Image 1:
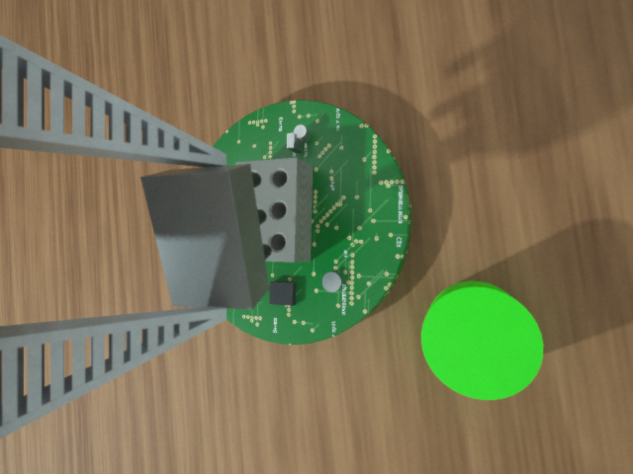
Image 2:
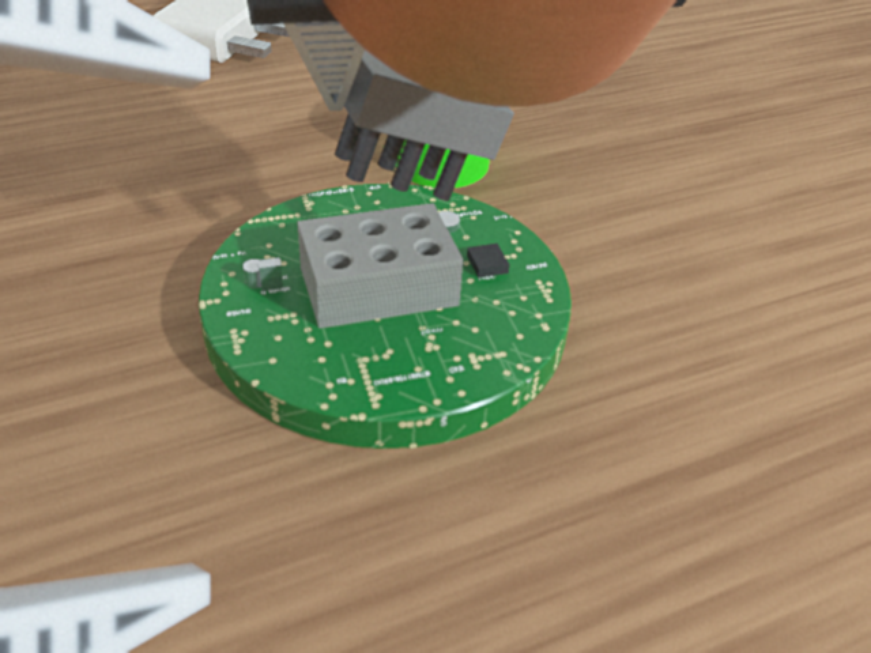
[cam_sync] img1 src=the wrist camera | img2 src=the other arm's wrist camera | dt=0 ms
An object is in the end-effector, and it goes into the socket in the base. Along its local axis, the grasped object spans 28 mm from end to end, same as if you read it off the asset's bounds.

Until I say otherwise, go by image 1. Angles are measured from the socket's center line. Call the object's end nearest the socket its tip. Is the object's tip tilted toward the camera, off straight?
No.
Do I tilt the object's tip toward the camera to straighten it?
Yes.
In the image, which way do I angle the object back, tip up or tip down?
Tip down
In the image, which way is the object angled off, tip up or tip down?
Tip up
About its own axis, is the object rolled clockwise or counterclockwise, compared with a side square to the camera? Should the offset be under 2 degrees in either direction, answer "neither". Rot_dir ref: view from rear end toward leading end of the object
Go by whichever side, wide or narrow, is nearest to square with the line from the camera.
clockwise
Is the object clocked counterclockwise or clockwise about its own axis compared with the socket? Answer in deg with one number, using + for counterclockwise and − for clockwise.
0
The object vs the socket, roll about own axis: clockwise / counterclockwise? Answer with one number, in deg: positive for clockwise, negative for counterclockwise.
0
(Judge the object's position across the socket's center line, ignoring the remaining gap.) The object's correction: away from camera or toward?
Away from the camera.
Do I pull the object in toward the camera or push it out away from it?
Push it out away from the camera, 3 mm.
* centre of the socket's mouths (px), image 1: (263, 210)
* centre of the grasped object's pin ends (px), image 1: (243, 216)
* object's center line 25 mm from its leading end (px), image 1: (202, 241)
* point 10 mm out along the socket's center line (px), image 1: (249, 207)
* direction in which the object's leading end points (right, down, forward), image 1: [0.25, -0.32, 0.91]
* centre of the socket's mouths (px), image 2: (378, 239)
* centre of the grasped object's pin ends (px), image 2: (392, 176)
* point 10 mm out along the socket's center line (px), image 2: (378, 208)
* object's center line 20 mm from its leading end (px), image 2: (419, 104)
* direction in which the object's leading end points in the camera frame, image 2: [-0.35, 0.82, 0.46]
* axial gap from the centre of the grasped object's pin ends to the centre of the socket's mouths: 18 mm
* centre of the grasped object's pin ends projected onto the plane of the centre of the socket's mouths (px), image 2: (391, 232)
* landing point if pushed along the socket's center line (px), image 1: (268, 221)
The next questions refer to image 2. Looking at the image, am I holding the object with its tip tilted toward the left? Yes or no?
Yes
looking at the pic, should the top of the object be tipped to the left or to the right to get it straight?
left
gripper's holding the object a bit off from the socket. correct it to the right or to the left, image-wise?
to the left
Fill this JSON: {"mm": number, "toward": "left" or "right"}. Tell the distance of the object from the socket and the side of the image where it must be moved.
{"mm": 3, "toward": "left"}
